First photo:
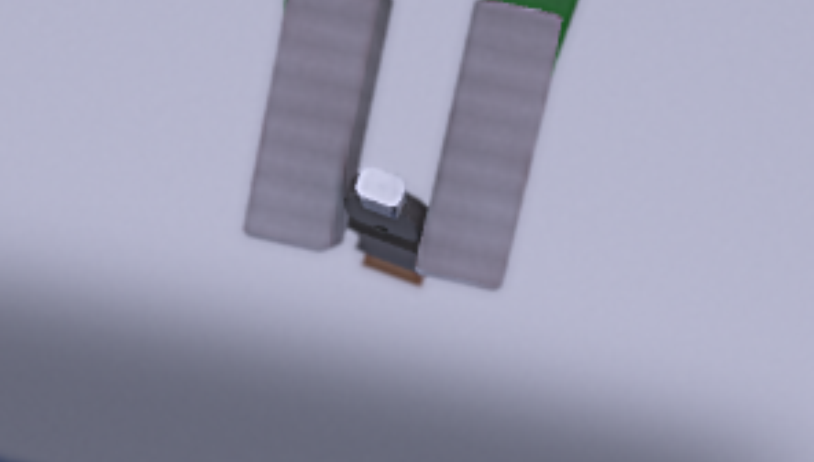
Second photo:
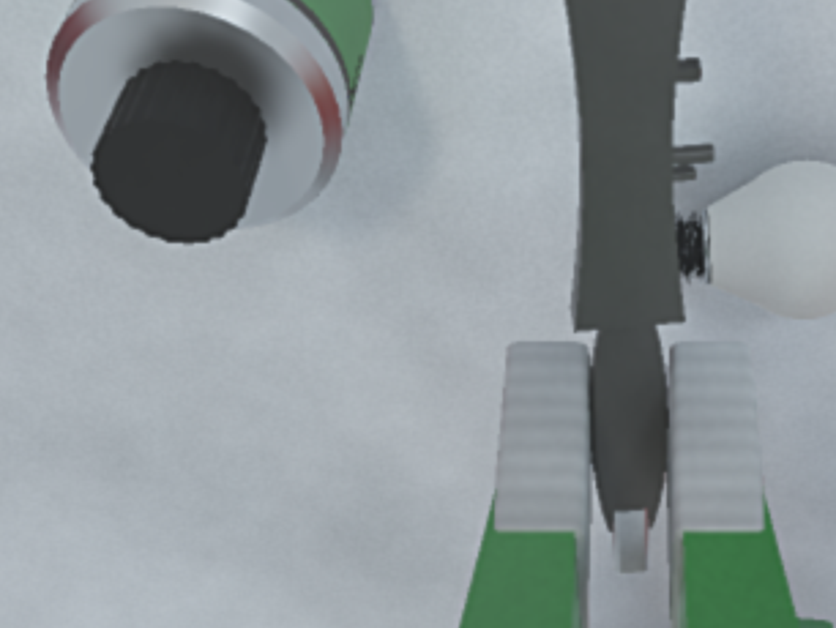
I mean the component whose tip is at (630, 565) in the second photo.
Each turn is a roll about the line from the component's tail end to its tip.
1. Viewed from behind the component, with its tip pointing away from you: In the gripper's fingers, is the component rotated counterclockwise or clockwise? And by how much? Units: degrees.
7.7° counterclockwise
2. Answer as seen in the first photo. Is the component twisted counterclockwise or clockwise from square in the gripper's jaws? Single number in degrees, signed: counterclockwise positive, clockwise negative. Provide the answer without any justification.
-7.7
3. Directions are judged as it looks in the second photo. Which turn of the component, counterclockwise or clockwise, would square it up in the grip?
Clockwise
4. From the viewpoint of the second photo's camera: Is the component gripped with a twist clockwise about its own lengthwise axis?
No
